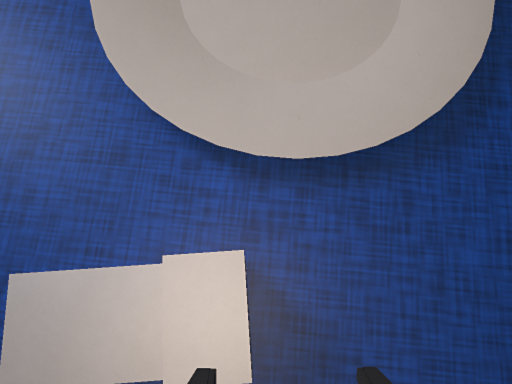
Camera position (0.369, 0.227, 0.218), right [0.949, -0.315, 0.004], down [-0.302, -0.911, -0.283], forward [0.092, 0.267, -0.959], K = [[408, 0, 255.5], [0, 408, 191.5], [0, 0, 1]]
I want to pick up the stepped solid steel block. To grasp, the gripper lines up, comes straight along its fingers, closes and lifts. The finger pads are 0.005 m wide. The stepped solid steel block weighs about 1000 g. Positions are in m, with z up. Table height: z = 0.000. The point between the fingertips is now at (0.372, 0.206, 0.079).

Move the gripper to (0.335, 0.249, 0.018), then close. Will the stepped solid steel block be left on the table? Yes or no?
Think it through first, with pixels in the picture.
Open fingertips: (126, 290) and (218, 289)
Their height above the table: 0.018 m
Way in: a finger hits the stepped solid steel block at (218, 312).
Answer: Yes
